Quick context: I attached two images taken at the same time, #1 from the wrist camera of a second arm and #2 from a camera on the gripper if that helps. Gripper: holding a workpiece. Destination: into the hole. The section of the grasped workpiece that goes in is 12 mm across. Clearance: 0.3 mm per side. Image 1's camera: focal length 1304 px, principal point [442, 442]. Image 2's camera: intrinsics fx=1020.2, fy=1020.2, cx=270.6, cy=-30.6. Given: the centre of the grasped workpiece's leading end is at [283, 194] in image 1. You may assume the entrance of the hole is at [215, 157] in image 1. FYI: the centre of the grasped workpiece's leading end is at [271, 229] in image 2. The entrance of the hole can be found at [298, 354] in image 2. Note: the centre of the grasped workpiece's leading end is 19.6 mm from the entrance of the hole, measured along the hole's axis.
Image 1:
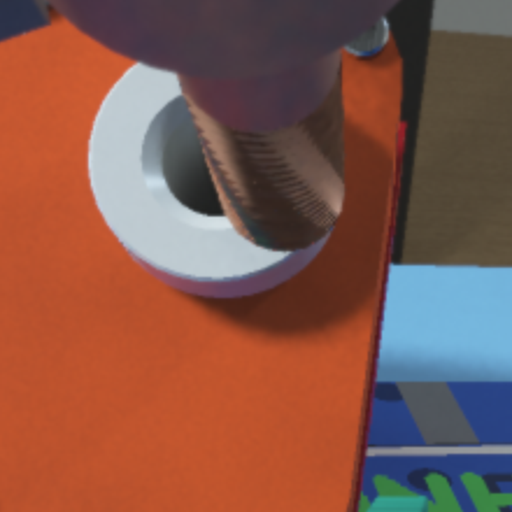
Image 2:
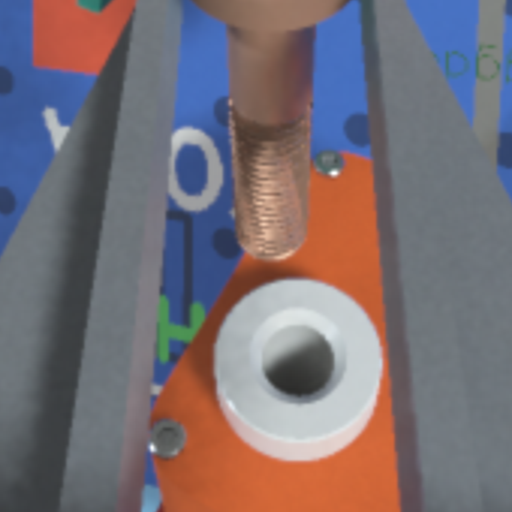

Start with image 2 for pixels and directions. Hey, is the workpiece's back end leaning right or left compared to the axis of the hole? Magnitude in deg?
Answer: 0 deg
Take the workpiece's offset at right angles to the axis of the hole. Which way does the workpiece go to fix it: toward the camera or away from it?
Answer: Toward the camera, 12.2 mm.
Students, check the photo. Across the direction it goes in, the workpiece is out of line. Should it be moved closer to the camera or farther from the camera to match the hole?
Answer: Closer
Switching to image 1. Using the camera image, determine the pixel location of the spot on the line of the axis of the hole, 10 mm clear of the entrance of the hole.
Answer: [204, 127]
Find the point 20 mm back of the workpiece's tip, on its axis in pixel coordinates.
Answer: [271, 127]
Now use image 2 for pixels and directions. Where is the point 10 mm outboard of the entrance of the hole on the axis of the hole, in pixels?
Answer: [299, 328]
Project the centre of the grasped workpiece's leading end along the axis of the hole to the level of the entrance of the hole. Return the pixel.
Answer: [270, 286]
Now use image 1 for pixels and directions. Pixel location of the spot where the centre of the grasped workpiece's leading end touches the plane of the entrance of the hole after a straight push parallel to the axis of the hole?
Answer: [294, 244]
